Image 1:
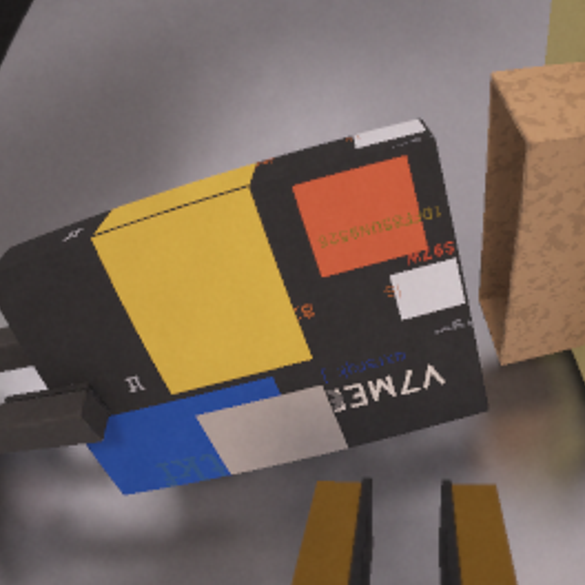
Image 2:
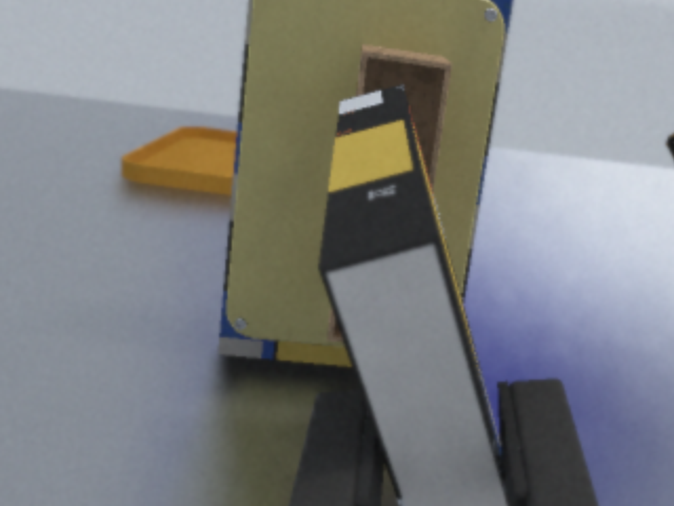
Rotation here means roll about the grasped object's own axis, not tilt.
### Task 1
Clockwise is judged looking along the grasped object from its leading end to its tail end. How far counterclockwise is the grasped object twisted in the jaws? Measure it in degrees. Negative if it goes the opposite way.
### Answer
-11

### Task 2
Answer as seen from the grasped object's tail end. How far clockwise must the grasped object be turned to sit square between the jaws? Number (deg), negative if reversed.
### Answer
11

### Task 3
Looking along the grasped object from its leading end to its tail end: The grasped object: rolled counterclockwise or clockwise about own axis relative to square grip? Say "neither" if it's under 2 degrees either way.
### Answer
clockwise

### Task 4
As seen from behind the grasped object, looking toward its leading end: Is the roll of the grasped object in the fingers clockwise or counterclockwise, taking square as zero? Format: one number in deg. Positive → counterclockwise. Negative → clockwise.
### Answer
11
